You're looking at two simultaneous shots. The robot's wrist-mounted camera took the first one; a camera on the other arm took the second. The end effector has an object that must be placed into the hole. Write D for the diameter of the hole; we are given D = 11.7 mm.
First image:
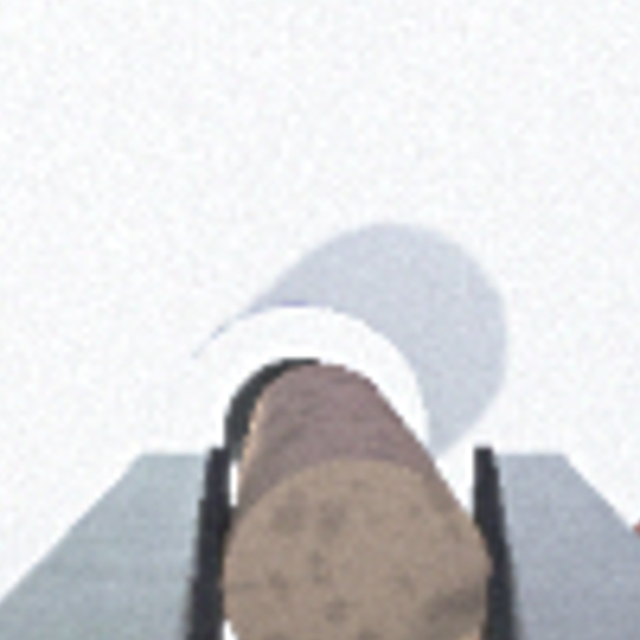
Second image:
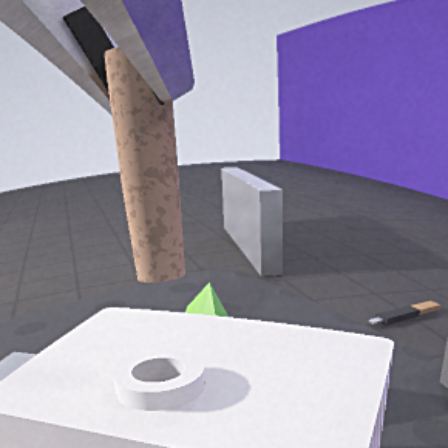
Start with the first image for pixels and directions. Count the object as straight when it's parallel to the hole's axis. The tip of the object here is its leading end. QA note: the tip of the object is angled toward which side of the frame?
Right
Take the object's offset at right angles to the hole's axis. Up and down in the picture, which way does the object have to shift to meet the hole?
Down
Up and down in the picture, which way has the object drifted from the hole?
Up
